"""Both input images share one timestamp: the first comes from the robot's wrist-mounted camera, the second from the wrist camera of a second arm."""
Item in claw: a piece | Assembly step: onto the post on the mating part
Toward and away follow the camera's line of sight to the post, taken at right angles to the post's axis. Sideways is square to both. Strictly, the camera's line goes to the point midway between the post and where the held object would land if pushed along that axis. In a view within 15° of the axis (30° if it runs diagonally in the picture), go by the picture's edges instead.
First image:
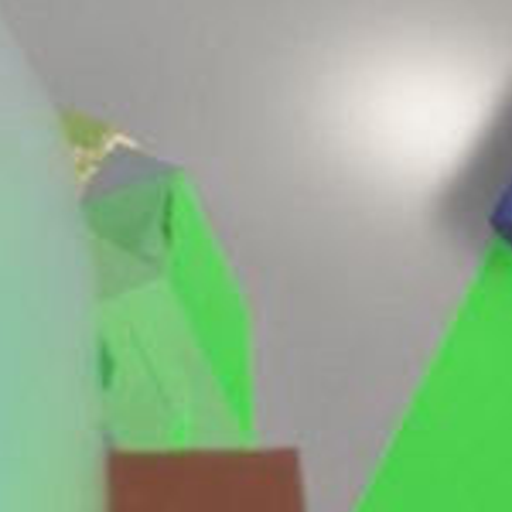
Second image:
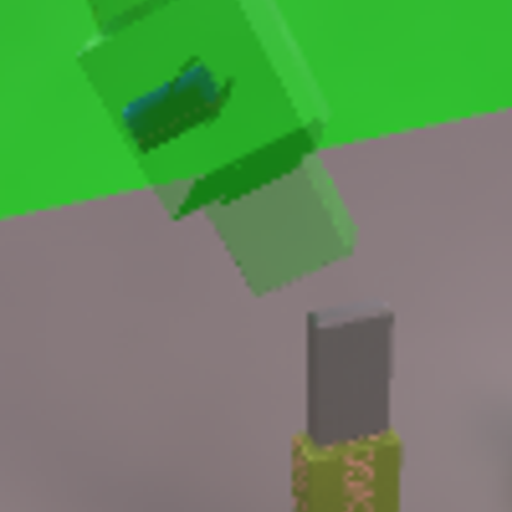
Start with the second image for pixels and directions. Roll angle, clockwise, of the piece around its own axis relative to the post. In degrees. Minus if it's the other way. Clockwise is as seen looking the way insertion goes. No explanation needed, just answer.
26
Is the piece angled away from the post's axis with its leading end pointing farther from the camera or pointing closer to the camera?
Closer
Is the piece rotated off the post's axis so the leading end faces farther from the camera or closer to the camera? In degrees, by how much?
Closer, 10°
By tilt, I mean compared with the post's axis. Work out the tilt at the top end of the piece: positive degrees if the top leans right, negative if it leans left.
-28°
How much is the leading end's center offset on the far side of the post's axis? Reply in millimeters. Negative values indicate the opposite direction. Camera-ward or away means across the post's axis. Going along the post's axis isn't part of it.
6.2
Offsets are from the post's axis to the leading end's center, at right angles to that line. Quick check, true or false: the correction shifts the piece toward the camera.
True
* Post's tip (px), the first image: (172, 220)
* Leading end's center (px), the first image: (126, 228)
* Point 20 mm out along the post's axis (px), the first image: (237, 252)
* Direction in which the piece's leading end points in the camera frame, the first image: [-0.01, -0.23, 0.97]
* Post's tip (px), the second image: (349, 308)
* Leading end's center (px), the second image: (307, 264)
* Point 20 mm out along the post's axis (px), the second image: (352, 208)
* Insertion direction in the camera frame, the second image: [0.03, 0.72, 0.69]
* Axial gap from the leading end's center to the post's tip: 5.4 mm
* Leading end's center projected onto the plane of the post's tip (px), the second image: (307, 290)
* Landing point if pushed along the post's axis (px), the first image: (112, 220)
